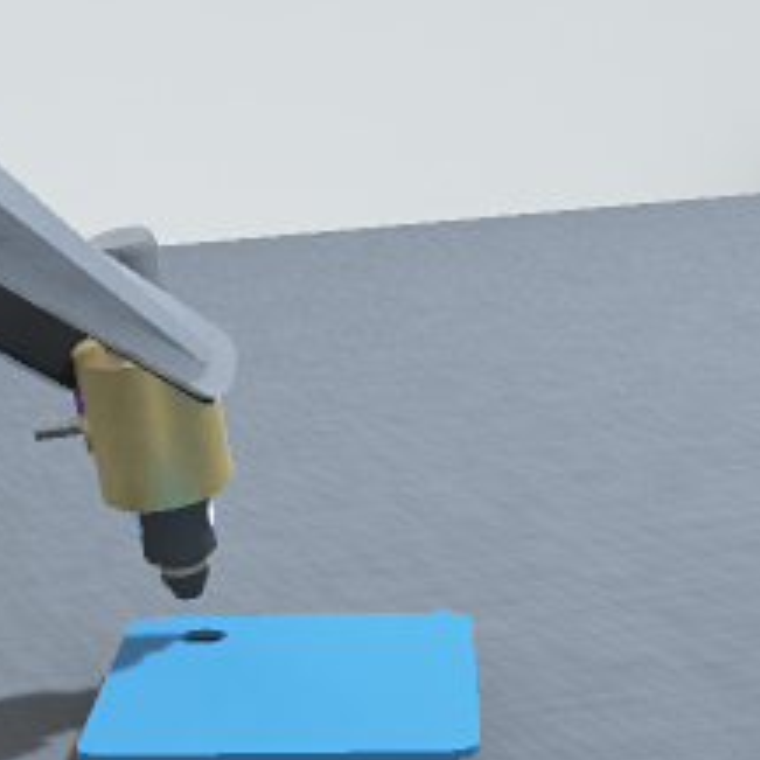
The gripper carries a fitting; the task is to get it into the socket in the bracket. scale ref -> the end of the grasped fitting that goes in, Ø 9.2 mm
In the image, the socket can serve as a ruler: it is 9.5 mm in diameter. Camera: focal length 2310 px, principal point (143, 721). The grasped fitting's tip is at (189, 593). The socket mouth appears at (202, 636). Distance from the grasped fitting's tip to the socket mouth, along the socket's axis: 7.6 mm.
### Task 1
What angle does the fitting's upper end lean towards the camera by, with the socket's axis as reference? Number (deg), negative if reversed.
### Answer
10

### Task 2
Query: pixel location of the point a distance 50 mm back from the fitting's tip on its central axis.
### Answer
(140, 346)

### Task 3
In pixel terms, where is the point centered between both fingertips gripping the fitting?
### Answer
(158, 371)

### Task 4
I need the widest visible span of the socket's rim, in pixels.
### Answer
50 px

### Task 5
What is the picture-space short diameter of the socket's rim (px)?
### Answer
14 px

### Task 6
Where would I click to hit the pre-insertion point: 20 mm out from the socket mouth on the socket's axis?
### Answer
(197, 533)

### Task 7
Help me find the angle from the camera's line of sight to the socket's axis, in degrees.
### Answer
74°

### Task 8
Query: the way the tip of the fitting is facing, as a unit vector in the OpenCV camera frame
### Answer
[0.19, 0.87, 0.46]

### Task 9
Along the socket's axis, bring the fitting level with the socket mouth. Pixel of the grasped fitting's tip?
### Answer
(191, 632)
